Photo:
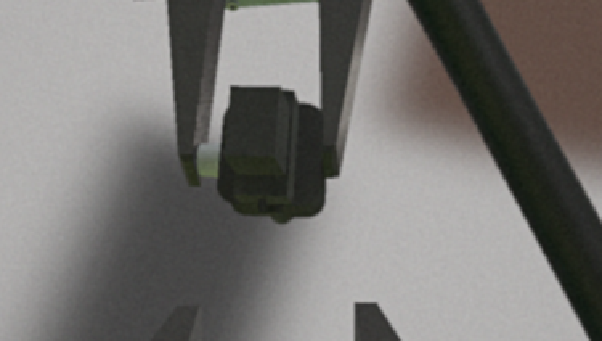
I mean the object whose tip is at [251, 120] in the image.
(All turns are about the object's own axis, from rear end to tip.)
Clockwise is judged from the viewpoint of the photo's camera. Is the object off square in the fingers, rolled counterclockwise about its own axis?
No
